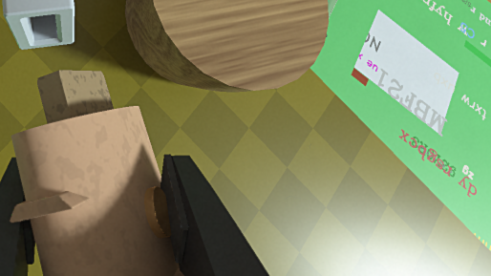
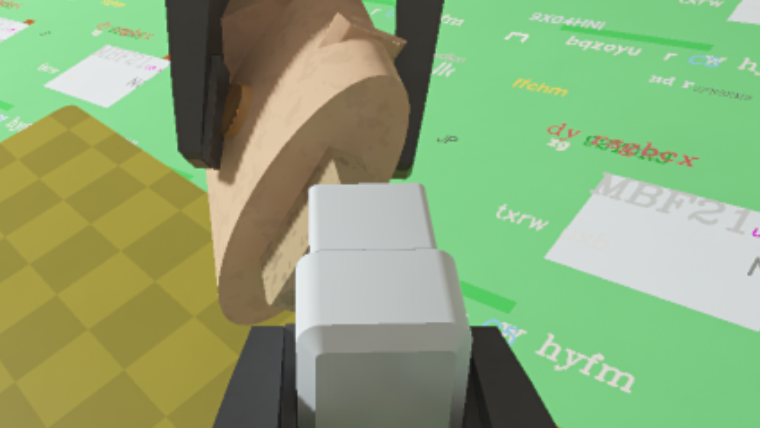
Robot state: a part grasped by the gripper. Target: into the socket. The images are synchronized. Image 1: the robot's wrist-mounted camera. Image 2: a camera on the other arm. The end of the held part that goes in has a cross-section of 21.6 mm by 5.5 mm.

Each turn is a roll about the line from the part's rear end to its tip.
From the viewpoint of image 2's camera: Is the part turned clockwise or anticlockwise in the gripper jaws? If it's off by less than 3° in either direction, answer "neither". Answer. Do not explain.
Clockwise
